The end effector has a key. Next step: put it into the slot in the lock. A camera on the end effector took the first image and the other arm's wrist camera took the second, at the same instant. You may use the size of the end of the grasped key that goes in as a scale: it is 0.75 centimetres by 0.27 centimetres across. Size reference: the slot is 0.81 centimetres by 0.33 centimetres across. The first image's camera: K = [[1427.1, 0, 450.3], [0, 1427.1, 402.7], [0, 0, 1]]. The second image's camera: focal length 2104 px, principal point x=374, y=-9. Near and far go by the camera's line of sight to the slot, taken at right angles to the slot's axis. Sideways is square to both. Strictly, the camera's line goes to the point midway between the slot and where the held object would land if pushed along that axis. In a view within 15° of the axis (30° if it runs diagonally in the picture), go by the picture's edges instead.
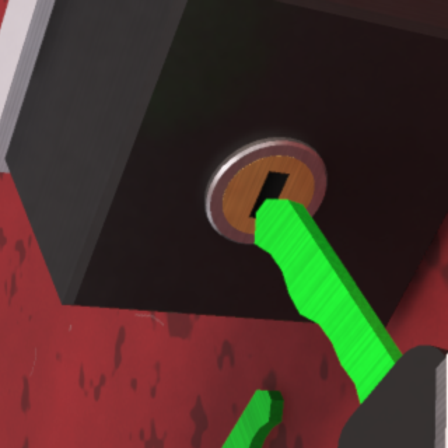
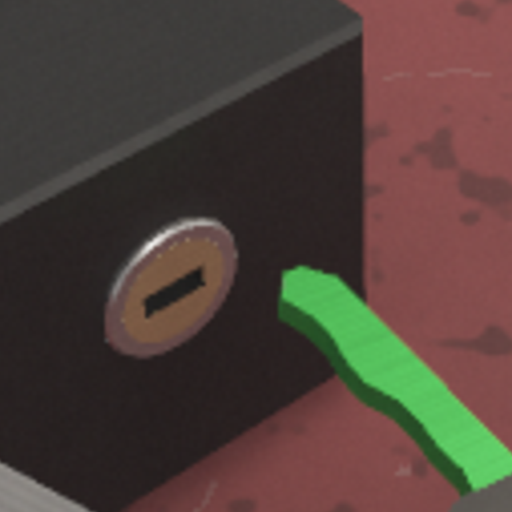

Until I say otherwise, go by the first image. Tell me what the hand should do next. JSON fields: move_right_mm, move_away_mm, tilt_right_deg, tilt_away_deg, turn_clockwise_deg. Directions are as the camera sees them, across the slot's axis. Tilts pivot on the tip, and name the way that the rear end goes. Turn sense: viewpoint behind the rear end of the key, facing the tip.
{"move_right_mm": 0.9, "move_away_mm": 9.9, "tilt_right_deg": -3, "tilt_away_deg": -5, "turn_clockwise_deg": -14}
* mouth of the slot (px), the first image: x=268, y=195
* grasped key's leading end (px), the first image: x=268, y=208
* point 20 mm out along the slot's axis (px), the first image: x=320, y=288
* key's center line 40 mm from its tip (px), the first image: x=412, y=433
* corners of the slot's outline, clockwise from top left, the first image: x=268, y=170, x=289, y=173, x=268, y=219, x=248, y=217
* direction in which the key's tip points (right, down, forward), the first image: [-0.47, -0.71, 0.52]
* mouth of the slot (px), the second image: x=174, y=291
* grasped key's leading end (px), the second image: x=290, y=279
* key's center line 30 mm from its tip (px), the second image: x=474, y=470
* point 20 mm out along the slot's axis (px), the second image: x=286, y=397
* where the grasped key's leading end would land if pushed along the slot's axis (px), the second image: x=217, y=215
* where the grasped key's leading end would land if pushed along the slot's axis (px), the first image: x=236, y=150
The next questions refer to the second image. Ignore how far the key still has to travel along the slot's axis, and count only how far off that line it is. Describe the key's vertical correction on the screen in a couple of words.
Move it down
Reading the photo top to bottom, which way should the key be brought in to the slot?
Toward the bottom
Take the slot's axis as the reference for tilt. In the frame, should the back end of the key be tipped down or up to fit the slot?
up
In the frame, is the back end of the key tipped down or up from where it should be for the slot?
down
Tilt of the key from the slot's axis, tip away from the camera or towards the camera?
towards
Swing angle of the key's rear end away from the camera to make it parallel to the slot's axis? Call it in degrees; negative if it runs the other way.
-4
